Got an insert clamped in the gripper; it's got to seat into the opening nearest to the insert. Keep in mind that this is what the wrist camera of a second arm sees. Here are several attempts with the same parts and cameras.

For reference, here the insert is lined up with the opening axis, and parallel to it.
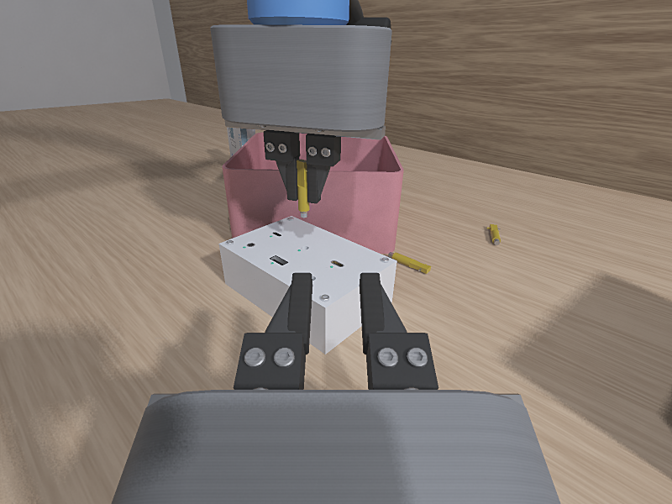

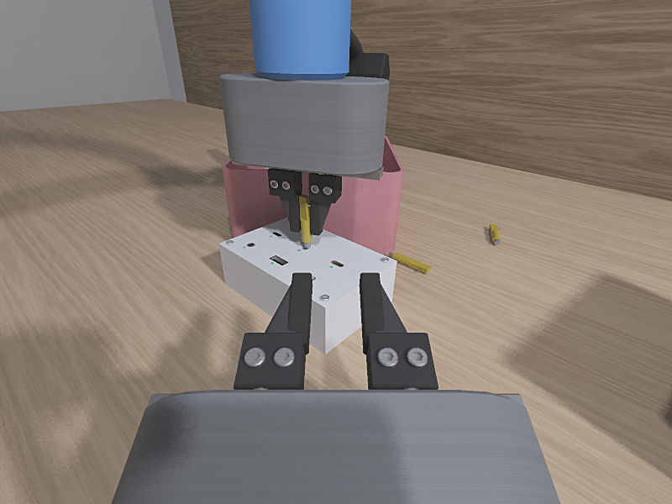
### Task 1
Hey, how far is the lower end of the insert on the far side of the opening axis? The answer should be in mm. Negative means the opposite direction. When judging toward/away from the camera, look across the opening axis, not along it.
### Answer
+0.5
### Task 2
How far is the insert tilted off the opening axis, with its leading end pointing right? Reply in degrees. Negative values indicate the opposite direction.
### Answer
+2
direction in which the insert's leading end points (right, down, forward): [0.02, 0.87, 0.49]

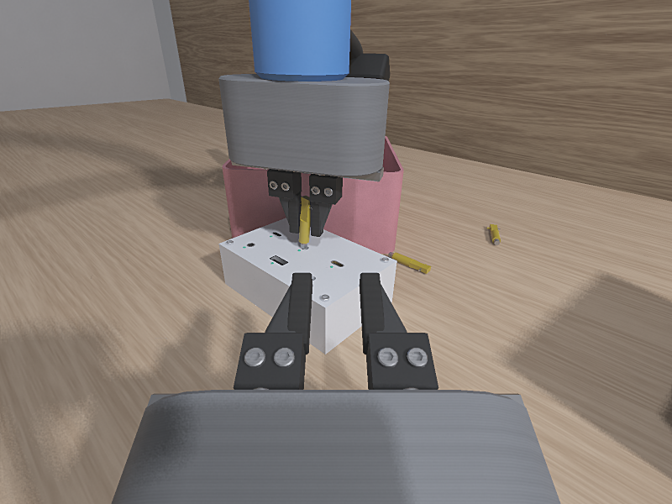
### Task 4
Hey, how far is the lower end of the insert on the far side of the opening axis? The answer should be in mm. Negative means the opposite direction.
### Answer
+0.7
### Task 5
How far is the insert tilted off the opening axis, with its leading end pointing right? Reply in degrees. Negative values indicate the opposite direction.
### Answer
-5
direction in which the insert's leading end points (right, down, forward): [-0.11, 0.84, 0.52]

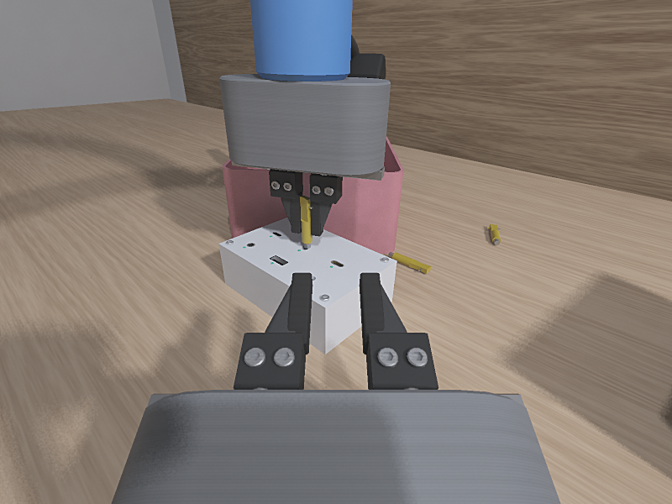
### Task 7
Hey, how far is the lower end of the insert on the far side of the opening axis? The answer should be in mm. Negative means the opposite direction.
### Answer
+1.0
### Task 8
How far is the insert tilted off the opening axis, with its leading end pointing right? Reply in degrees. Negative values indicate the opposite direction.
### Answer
+1
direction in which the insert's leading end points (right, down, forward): [-0.01, 0.84, 0.54]
